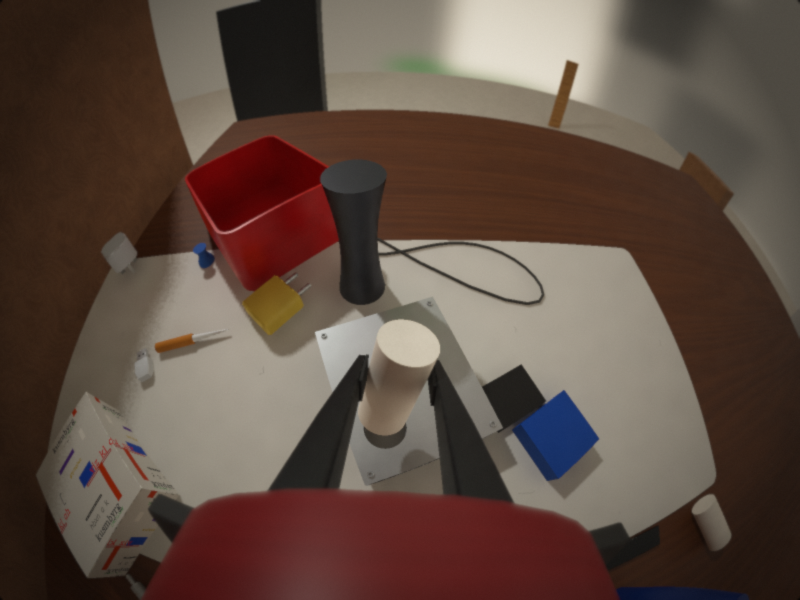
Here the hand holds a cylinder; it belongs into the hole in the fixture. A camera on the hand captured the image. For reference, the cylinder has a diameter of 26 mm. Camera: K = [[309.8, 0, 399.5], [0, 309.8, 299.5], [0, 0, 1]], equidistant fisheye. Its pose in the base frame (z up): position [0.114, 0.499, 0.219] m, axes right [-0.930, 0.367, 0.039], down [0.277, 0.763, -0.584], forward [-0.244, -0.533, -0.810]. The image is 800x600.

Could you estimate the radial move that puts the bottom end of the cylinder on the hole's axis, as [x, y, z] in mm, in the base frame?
[-0.9, 1.2, 0.0]
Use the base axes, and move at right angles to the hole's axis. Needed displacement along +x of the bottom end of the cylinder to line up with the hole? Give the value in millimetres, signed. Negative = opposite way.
-0.9
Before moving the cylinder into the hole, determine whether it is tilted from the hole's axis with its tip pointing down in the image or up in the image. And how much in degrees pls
Down, 16°
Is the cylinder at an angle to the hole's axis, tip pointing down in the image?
Yes
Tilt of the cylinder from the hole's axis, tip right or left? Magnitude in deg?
Left, 11°
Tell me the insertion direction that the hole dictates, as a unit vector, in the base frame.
[0.00, 0.00, -1.00]
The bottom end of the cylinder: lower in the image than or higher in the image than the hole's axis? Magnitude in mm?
Higher, 0.8 mm
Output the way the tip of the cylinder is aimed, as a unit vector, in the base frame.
[0.28, 0.19, -0.94]
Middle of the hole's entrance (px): (385, 427)
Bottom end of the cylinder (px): (382, 413)
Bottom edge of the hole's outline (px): (384, 448)
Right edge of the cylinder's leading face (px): (406, 416)
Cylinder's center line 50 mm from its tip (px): (405, 352)
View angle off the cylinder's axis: 33°
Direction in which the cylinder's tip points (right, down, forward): [-0.23, 0.77, 0.59]
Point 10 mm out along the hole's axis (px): (385, 424)
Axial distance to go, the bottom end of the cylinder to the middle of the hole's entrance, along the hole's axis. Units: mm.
Can't tell exactly from nearly end-on: probably 25 to 46 mm. A look from the side would help.
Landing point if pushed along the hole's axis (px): (383, 426)
